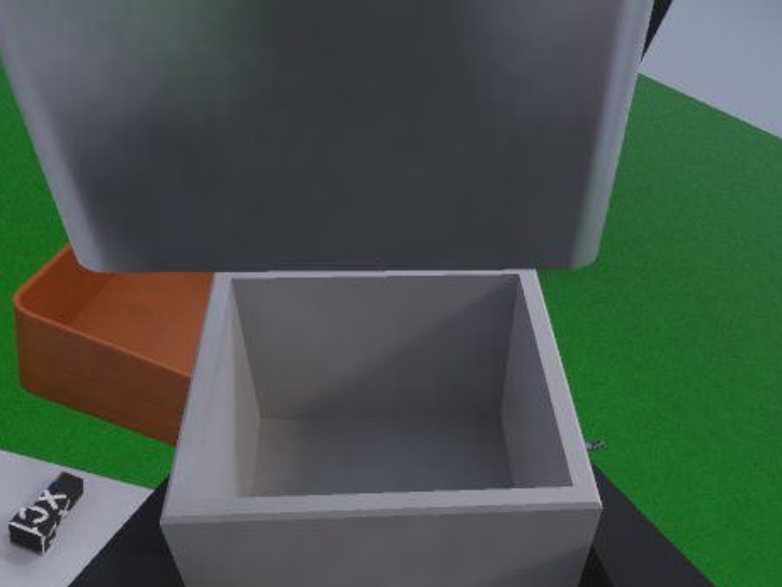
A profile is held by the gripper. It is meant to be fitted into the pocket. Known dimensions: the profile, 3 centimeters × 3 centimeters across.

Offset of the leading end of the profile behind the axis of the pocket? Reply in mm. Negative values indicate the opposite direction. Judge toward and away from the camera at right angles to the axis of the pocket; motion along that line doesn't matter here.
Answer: -1.5
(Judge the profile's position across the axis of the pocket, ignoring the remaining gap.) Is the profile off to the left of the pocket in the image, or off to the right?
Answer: It's off to the left.
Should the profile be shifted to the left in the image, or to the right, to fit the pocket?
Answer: It should be shifted to the right.
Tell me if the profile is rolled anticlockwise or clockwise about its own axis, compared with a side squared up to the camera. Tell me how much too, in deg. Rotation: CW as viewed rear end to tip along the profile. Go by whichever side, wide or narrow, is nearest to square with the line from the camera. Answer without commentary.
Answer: clockwise, 3°
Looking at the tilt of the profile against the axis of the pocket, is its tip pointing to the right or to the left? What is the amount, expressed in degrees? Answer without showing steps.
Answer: 0°
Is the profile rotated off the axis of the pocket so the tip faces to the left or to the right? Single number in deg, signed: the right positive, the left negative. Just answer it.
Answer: 0
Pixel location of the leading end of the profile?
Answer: [346, 149]
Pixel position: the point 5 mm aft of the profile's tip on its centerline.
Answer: [341, 69]
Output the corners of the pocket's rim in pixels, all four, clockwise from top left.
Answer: [231, 278], [519, 274], [573, 486], [189, 499]
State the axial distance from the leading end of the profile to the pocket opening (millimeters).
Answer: 20.6 mm
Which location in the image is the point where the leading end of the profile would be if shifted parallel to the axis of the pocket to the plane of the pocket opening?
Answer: [360, 380]
